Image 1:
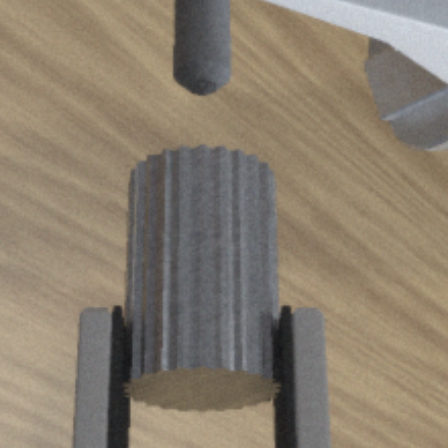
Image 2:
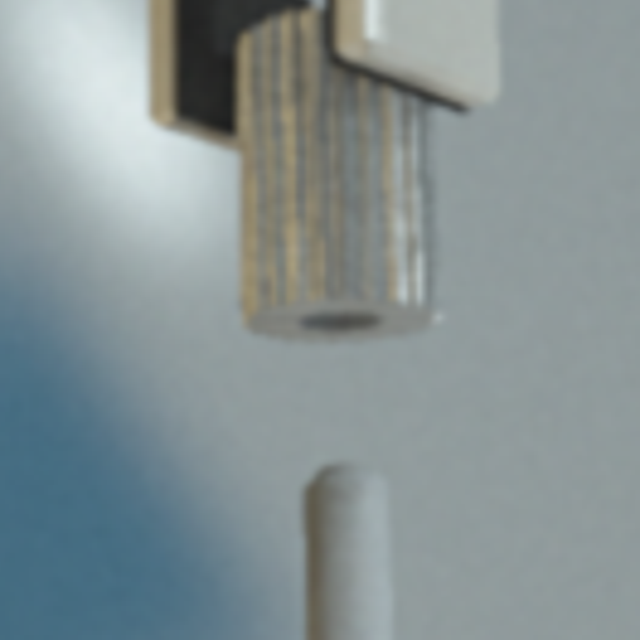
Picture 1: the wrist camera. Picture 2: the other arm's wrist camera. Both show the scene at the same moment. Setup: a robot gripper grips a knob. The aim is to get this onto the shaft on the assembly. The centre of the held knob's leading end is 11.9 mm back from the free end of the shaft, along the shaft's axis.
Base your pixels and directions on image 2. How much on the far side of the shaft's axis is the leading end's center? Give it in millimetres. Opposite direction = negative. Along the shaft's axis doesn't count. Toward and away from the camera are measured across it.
0
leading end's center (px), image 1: (202, 179)
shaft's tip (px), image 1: (202, 87)
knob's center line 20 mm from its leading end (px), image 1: (202, 353)
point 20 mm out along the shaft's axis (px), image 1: (202, 246)
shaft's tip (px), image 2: (345, 467)
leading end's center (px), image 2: (341, 321)
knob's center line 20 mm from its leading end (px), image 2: (334, 88)
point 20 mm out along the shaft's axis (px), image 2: (338, 225)
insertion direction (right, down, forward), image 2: [0.00, 0.98, -0.20]
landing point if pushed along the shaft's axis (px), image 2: (345, 467)
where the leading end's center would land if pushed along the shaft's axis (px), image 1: (202, 87)
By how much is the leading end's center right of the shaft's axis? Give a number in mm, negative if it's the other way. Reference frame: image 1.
0
